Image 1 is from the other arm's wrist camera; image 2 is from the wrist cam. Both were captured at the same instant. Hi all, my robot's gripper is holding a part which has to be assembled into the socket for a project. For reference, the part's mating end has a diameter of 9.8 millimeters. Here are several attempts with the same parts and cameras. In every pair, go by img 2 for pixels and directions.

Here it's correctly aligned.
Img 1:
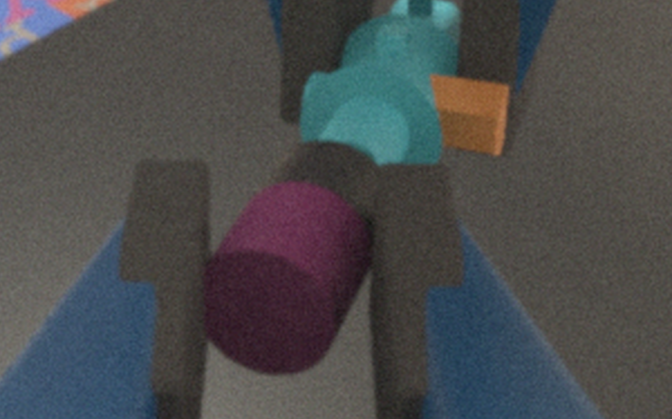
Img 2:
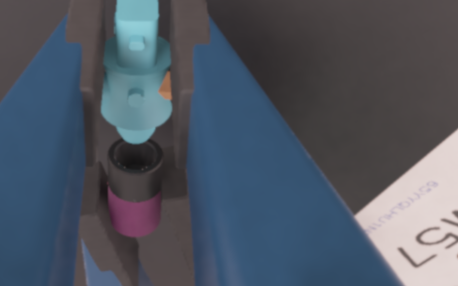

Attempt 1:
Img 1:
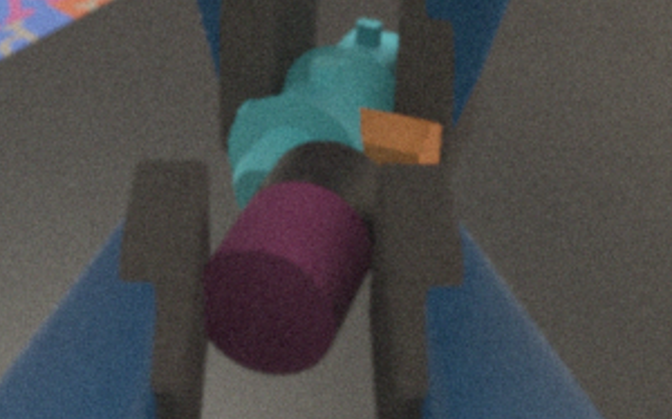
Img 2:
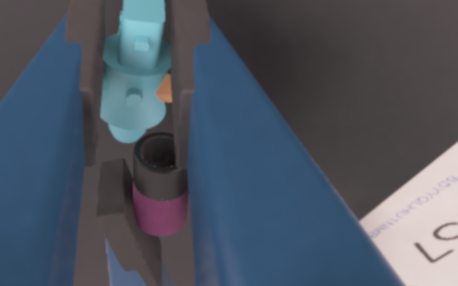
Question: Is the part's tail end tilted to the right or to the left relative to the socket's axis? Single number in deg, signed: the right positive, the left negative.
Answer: +6
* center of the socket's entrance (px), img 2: [162, 151]
